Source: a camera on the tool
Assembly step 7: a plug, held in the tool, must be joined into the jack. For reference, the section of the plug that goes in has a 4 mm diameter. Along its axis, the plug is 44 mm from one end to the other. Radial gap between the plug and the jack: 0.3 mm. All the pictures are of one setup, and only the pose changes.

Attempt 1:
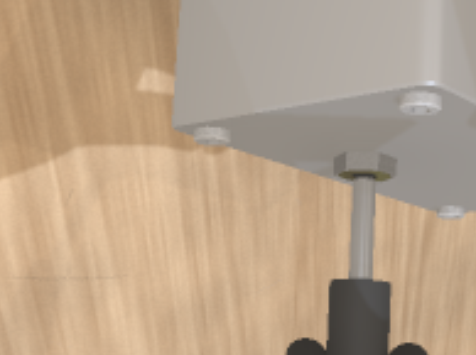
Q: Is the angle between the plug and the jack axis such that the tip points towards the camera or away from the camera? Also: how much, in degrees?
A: 0 degrees
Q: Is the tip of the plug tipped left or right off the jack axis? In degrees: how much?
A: 0 degrees
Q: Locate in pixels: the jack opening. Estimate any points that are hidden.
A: (364, 175)

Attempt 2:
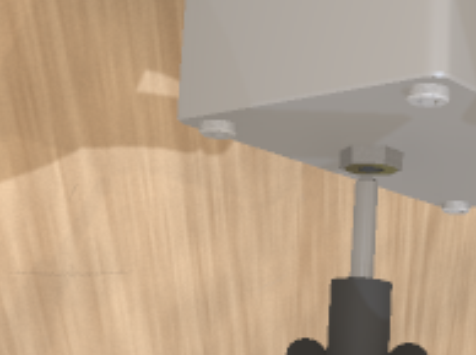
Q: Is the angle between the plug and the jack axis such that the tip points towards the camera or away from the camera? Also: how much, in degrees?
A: Away, 2 degrees
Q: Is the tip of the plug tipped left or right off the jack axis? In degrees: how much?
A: Right, 1 degree
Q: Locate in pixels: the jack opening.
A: (370, 169)

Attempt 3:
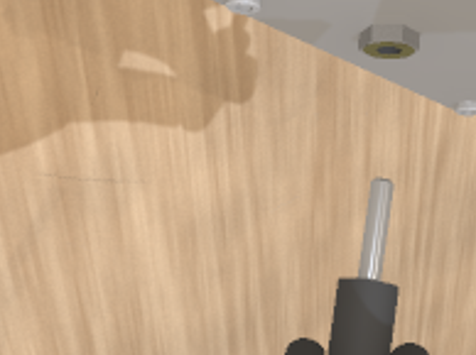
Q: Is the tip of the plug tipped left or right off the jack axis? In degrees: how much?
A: Right, 6 degrees
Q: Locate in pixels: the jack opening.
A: (388, 50)

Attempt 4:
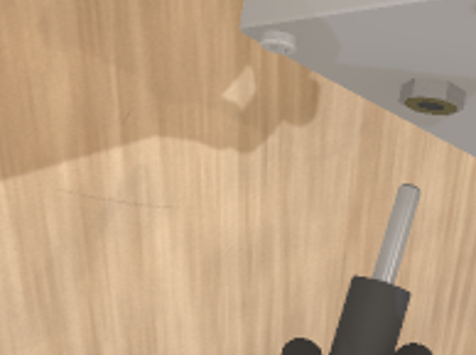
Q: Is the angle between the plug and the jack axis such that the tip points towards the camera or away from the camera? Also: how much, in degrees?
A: Away, 1 degree
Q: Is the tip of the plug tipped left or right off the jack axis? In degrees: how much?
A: Right, 8 degrees
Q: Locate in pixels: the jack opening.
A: (430, 106)
